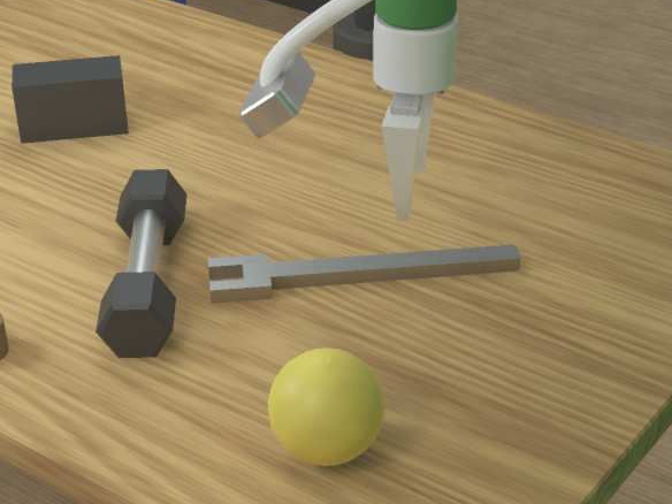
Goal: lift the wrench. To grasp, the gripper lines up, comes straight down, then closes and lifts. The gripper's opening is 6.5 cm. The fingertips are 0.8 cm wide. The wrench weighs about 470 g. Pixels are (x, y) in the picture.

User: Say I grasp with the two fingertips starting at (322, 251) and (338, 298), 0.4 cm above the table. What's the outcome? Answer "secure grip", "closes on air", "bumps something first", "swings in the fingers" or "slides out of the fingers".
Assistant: secure grip
